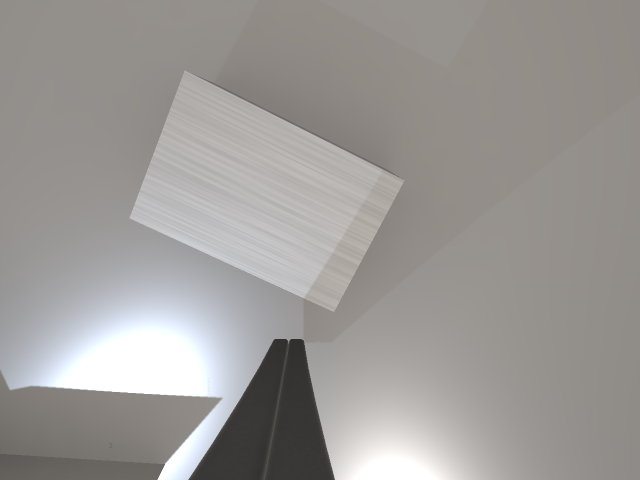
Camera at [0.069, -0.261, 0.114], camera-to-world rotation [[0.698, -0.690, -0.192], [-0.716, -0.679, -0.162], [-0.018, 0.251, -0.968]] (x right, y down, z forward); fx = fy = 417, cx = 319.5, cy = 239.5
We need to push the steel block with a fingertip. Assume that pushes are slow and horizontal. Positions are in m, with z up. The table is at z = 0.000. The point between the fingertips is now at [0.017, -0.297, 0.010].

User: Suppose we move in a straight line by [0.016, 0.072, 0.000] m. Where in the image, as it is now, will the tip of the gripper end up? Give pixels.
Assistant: [118, 136]

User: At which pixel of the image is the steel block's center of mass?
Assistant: [271, 192]

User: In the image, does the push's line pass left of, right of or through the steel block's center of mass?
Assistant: Left of it

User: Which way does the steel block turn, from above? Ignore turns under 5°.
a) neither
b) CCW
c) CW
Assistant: c
